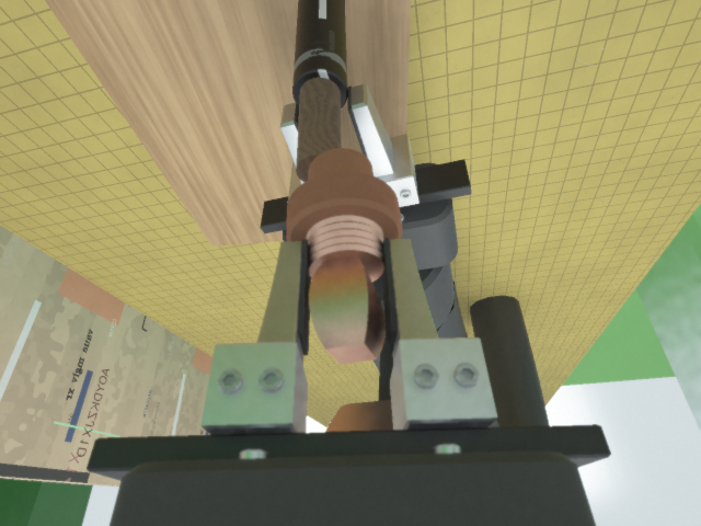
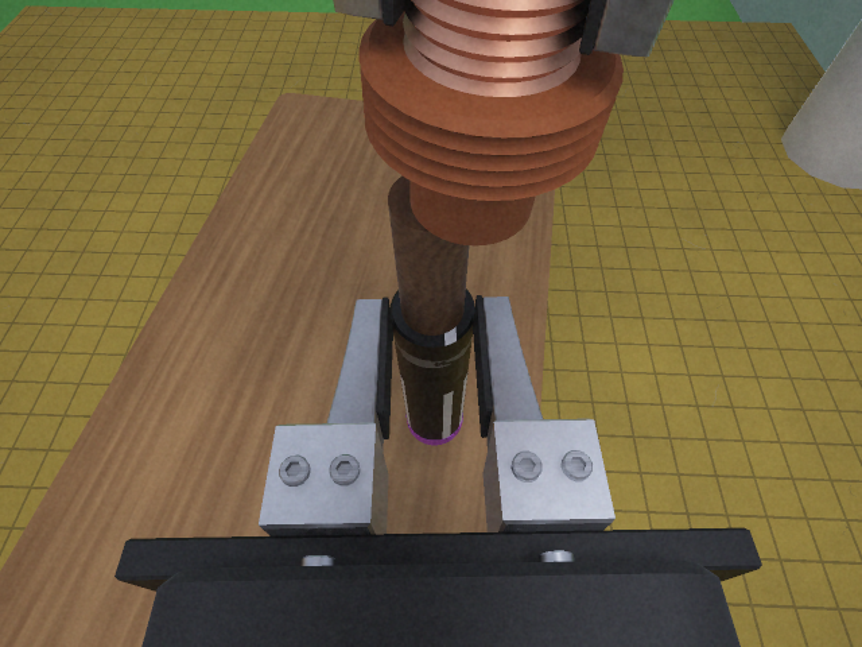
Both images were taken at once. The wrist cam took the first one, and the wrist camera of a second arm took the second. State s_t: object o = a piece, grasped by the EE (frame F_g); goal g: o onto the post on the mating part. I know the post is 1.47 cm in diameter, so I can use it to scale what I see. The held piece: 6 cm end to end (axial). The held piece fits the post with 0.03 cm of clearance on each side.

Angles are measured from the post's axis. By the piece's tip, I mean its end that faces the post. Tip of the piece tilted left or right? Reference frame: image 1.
Left

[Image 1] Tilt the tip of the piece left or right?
Right

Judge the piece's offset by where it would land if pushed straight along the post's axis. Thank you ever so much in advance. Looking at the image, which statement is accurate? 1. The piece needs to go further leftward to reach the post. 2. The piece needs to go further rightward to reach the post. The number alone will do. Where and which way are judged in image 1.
1

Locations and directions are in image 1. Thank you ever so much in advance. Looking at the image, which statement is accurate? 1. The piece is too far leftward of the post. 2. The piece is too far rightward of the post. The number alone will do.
2

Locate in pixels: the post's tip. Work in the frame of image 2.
(430, 198)

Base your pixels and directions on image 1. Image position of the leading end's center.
(340, 172)

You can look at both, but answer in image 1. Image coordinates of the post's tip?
(319, 171)

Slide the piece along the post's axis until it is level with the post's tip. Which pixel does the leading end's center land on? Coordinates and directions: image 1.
(340, 170)

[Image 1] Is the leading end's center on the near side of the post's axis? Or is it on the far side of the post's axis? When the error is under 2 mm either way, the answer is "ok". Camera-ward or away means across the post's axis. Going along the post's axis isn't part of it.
ok

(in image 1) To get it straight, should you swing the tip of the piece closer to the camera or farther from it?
closer

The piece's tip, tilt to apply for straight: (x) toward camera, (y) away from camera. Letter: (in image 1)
x

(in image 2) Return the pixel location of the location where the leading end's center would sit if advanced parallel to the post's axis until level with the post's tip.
(470, 204)

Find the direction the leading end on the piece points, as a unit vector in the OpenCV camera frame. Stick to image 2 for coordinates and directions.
[-0.03, 0.53, 0.84]

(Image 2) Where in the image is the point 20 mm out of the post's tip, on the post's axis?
(428, 93)

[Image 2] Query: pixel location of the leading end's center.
(470, 200)

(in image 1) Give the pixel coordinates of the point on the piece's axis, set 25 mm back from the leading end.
(344, 235)

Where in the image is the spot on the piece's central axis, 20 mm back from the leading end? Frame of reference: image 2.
(485, 90)

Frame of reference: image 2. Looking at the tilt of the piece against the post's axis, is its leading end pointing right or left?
Left
